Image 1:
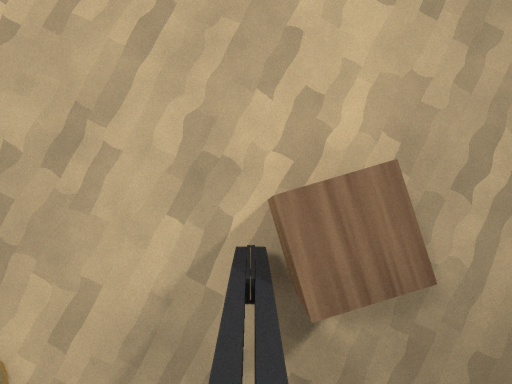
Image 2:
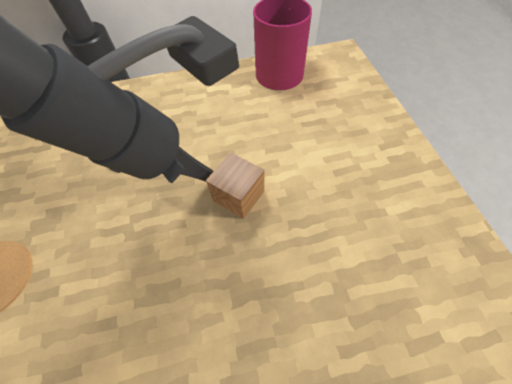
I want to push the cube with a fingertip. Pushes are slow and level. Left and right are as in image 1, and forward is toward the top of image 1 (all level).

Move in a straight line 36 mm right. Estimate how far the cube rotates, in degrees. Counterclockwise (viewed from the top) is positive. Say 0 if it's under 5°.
16
